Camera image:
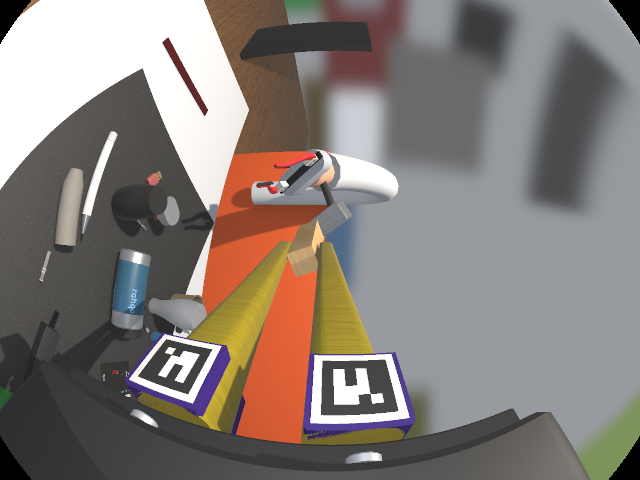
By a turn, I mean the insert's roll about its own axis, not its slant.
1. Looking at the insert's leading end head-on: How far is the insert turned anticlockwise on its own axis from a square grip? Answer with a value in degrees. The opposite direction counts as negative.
-20.7
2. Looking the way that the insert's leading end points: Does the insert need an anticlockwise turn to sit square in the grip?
no
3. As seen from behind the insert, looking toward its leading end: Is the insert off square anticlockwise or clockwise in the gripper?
anticlockwise
